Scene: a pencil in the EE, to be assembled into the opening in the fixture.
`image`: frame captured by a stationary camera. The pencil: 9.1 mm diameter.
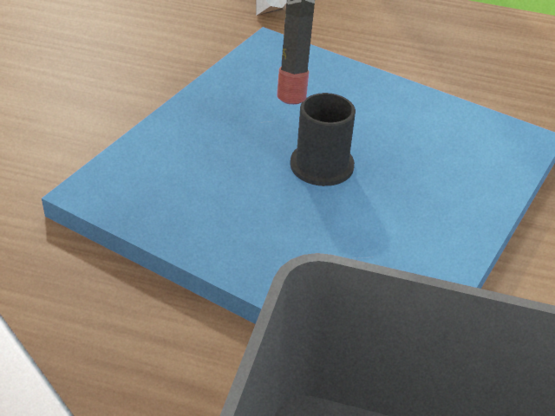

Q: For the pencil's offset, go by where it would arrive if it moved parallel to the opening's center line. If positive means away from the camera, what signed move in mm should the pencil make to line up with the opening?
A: +14 mm
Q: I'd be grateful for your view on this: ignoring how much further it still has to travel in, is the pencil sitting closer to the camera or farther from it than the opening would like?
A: closer
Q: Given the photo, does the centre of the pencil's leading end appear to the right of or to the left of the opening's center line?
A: Left
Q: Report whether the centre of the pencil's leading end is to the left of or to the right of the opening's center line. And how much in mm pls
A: 12 mm left
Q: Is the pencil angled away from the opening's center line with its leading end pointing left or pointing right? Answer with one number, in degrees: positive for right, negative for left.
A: -1
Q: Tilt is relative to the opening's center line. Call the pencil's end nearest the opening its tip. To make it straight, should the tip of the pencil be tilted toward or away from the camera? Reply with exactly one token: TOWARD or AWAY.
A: AWAY
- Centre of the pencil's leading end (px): (291, 99)
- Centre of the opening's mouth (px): (327, 108)
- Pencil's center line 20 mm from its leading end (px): (297, 38)
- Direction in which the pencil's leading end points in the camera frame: [-0.08, 0.82, 0.57]
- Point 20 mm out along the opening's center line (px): (333, 55)
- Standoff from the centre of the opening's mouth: 12 mm
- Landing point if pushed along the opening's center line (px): (289, 130)
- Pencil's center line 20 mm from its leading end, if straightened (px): (295, 42)
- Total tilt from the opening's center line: 8 degrees
